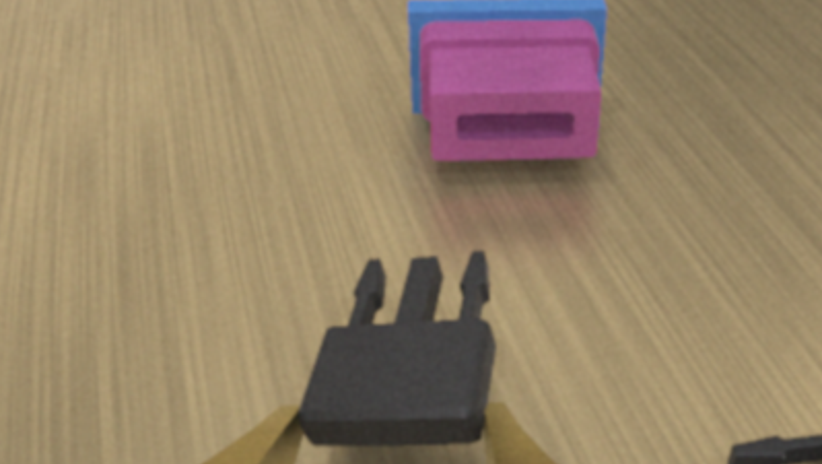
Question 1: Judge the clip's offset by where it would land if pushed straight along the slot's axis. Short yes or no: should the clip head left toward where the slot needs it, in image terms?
No
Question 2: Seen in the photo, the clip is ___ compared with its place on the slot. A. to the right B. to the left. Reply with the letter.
B
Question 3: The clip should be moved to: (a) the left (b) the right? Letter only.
b
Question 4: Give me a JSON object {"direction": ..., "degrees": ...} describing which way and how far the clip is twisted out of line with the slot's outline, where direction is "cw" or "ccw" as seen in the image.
{"direction": "ccw", "degrees": 12.0}
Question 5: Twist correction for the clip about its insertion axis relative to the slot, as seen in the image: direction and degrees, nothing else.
clockwise 12.0°
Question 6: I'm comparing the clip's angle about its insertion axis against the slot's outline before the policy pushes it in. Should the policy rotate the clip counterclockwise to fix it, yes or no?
No.
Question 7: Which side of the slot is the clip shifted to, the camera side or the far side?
The camera side, 2.0 mm.
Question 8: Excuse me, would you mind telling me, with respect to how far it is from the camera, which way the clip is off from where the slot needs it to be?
Too near the camera
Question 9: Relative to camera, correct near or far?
Far
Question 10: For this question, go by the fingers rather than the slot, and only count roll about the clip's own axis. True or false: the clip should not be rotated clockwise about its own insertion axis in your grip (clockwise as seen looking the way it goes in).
False
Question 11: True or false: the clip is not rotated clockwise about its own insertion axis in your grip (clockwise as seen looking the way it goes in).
True
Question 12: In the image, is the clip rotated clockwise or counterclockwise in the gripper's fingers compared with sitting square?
counterclockwise
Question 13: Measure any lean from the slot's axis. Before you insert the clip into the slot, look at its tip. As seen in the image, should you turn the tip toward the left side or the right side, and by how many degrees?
The left side, 9.4 degrees
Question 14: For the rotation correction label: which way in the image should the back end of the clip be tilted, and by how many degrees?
Right, 9.4°
